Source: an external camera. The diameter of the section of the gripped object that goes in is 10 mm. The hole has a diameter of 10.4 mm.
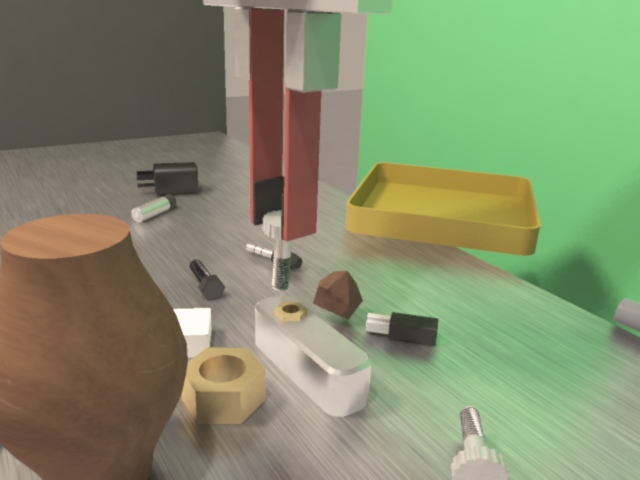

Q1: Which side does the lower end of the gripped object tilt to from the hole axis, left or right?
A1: Left
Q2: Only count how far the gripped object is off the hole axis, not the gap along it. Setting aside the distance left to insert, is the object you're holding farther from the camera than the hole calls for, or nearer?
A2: Farther
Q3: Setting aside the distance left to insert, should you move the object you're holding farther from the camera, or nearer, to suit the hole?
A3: Nearer
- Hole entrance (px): (290, 308)
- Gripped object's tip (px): (280, 287)
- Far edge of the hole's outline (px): (290, 304)
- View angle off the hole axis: 60.5°
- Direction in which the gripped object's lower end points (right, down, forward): [-0.09, 0.90, 0.43]
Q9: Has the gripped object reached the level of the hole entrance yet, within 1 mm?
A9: No
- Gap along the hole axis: 13 mm
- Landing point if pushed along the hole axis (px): (280, 307)
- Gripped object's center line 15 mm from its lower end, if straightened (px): (280, 263)
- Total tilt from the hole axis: 4.0°
